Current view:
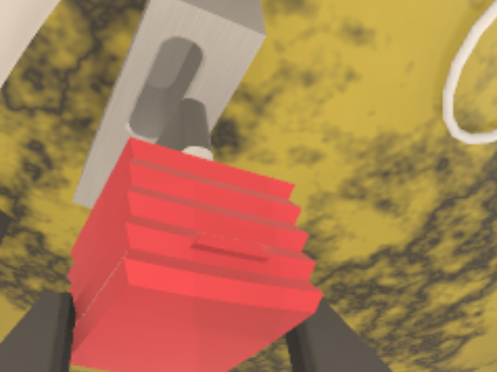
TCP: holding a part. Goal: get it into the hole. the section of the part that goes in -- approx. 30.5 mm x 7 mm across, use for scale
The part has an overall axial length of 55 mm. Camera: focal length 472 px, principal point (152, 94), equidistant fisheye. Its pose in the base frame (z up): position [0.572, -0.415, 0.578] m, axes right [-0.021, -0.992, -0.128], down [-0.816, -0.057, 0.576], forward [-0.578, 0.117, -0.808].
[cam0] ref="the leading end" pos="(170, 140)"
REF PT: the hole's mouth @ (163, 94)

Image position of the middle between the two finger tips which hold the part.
(179, 304)

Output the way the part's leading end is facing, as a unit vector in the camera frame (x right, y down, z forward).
[0.00, -0.61, 0.79]

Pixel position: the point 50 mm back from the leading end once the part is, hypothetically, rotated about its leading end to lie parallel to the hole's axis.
(142, 317)

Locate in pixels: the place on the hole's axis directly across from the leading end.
(158, 119)

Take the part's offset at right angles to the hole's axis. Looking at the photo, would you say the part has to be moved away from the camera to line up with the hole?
No

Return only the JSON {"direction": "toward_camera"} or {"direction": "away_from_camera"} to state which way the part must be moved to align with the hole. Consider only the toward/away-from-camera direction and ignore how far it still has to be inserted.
{"direction": "toward_camera"}

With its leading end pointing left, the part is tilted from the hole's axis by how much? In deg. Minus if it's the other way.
7.6

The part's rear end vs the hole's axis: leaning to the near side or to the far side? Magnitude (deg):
far side, 1.3°

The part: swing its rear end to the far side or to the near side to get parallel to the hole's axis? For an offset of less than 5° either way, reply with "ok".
ok

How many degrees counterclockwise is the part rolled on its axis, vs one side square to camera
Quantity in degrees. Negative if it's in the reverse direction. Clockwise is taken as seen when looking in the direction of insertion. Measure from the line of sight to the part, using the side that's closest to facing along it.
-25.5

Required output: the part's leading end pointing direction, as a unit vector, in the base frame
[0.04, 0.13, -0.99]

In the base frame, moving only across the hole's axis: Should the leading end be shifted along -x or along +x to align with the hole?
+x

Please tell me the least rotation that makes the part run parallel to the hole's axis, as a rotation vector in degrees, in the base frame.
[-7, 2, 0]

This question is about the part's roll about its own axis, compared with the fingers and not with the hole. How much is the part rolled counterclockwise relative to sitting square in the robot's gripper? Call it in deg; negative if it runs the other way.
-22.3

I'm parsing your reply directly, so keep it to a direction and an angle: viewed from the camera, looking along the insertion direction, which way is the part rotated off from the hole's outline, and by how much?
clockwise 2.4°
